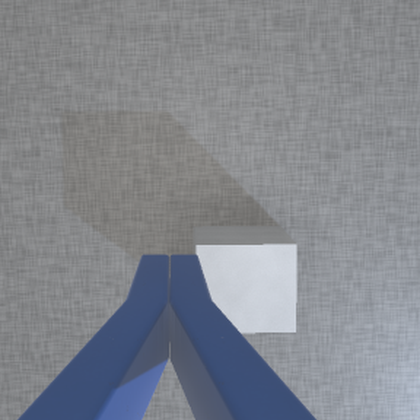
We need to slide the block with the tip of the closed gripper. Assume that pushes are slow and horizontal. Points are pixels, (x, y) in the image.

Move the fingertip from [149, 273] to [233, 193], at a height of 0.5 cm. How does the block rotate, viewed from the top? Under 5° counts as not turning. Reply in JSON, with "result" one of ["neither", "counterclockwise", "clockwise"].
{"result": "clockwise"}
